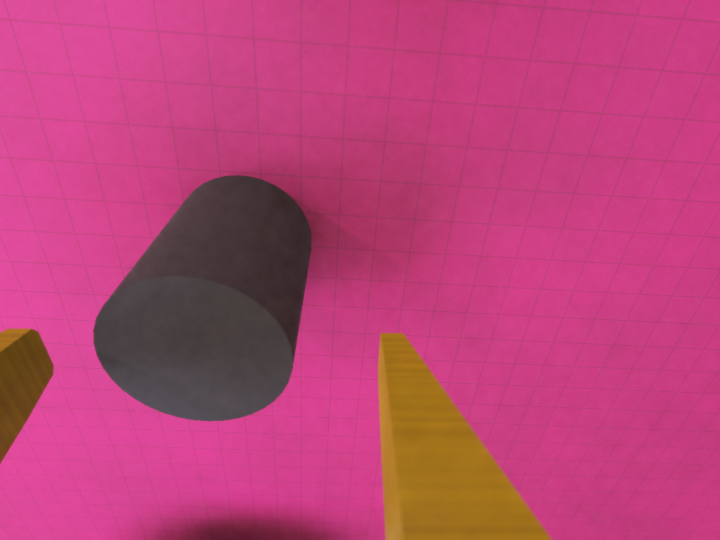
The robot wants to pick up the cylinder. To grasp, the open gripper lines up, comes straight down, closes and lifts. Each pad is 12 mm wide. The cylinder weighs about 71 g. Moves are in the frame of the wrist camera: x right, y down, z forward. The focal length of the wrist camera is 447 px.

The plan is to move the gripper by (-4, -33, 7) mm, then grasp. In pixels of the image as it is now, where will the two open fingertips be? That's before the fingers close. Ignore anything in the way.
(48, 202) and (360, 208)

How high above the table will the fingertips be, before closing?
32 mm

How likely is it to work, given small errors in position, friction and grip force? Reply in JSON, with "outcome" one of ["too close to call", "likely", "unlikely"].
{"outcome": "unlikely"}

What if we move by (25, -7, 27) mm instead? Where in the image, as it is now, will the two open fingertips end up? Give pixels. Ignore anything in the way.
(205, 306) and (465, 309)

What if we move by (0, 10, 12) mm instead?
(81, 380) and (376, 383)

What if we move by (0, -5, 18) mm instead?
(95, 317) and (376, 321)

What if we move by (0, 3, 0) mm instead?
(46, 361) and (379, 365)

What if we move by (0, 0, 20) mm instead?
(100, 335) and (375, 338)
